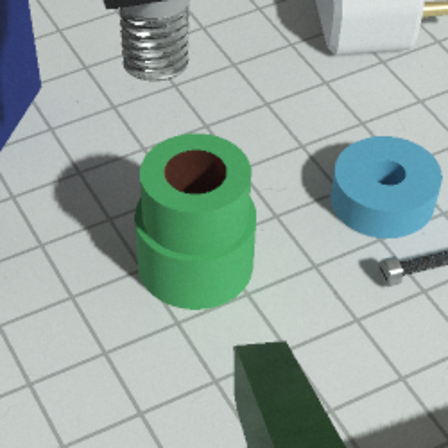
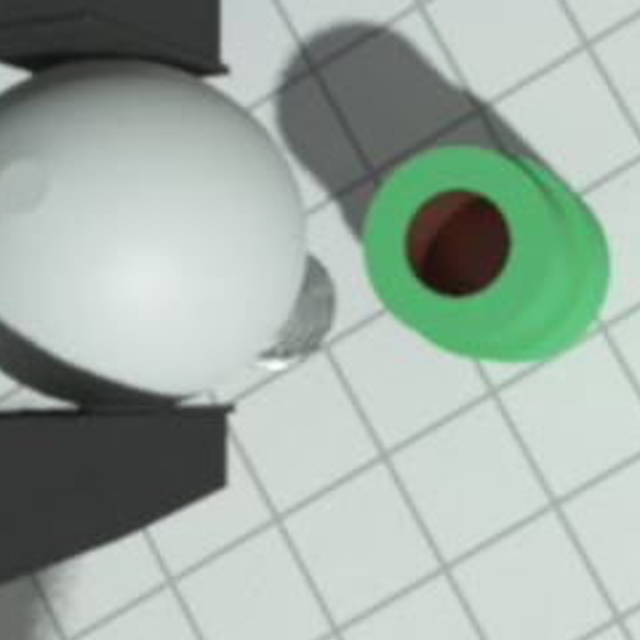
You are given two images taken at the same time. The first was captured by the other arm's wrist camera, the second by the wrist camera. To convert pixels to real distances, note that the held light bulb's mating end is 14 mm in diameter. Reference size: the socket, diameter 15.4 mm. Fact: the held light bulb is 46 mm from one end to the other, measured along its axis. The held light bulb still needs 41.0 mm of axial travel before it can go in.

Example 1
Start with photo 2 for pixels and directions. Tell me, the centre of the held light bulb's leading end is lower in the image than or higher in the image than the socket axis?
Lower

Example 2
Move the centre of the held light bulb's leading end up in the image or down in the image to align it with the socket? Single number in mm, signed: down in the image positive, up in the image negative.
-14

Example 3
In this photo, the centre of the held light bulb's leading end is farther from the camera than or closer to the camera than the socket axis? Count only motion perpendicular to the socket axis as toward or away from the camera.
Farther

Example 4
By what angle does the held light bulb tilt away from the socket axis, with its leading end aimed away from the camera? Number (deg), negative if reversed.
-2

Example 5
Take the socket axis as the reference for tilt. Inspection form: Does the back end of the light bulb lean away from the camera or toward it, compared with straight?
The back end leans 2° away from the camera.

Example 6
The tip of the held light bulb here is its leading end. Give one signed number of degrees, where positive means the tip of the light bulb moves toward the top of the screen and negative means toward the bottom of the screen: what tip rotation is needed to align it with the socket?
7

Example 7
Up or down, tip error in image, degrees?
Down 7°
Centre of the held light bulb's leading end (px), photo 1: (155, 64)
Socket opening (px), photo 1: (195, 171)
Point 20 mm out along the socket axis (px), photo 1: (195, 106)
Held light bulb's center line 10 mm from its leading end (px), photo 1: (154, 18)
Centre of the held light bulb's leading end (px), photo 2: (279, 308)
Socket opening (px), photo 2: (457, 243)
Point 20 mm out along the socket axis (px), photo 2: (411, 223)
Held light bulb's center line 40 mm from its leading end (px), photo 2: (70, 210)
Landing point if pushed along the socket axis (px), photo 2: (402, 329)
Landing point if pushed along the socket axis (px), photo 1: (161, 206)
